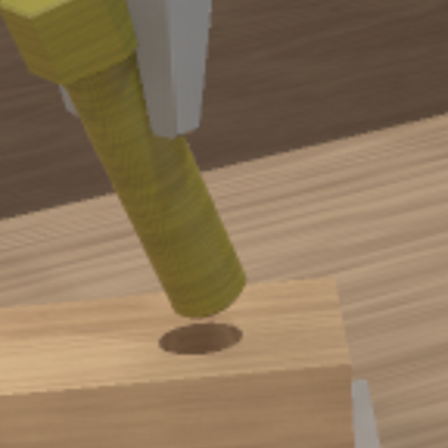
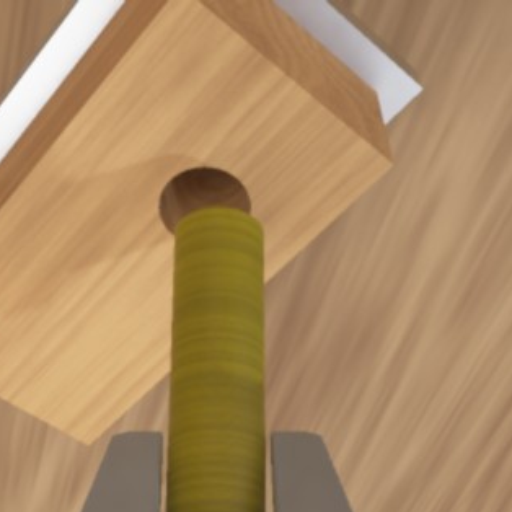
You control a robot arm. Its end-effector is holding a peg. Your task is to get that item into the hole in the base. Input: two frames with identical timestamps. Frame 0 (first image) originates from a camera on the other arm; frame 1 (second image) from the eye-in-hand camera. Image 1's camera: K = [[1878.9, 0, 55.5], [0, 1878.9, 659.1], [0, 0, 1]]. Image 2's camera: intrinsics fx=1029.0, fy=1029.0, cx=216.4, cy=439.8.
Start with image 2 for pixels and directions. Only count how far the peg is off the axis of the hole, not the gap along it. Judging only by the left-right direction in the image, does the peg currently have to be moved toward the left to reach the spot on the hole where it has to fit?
Yes

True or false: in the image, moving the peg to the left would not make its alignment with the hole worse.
True

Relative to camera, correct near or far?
Far

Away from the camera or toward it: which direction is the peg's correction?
Away from the camera.

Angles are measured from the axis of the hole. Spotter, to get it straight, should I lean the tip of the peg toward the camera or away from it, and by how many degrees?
Away from the camera, 22°

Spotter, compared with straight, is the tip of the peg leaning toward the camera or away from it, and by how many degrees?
Toward the camera, 22°
